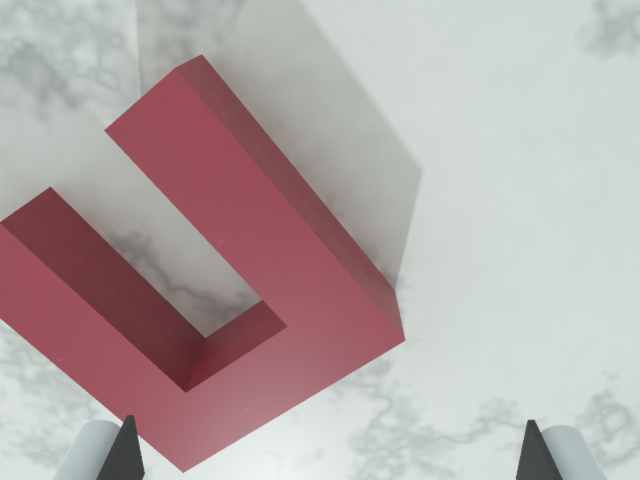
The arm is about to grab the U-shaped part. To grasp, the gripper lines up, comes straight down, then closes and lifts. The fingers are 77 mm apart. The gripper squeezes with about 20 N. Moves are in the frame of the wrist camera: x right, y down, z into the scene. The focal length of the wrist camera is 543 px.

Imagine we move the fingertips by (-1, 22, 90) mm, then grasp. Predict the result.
A finger hits the U-shaped part on the way in.
